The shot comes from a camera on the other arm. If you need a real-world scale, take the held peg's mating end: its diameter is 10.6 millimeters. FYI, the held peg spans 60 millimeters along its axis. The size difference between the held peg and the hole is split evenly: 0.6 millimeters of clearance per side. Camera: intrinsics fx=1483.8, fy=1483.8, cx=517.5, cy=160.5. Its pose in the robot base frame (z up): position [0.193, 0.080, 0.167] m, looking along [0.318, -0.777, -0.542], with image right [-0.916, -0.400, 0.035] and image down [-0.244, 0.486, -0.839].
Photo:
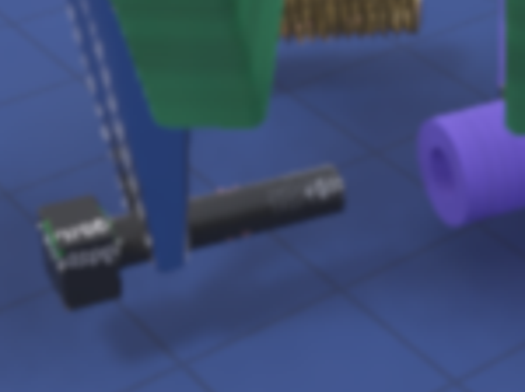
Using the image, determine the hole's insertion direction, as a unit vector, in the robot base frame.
[-0.60, -0.80, 0.00]
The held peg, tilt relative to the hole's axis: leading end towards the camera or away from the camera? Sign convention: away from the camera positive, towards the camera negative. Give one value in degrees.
1
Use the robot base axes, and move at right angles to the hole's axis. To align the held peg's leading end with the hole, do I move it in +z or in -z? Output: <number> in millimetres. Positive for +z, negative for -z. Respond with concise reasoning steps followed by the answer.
Move down in the image ≈ 2.8 mm, along [-0.47, 0.36, -0.81]
Move away from the camera ≈ -0.7 mm, along [0.64, -0.49, -0.59]
z: 2.8 × -0.81 + -0.7 × -0.59 = -1.9 mm
=> -1.9
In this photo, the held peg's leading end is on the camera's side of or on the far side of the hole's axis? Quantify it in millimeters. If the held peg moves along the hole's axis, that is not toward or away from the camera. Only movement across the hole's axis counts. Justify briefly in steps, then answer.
Leading end at [335, 188], hole at [442, 173]
Gap along the axis ≈ 24.4 mm
Pushed straight in, it lands at [437, 161]
Its miss has a component of 1.3 px away from the camera
Scale that way ≈ 1.72 px/mm
Offset = 1.3 / 1.72 = 0.8 mm
=> far side, 0.8 mm
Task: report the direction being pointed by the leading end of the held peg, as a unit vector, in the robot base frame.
[-0.60, -0.80, -0.03]
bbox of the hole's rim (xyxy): [430, 147, 454, 199]
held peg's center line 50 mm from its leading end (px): [103, 246]
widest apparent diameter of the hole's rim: 54 px
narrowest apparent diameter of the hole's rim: 20 px
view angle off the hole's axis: 68°
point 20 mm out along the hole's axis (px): [358, 195]
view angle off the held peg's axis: 70°
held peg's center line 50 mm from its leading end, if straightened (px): [103, 250]
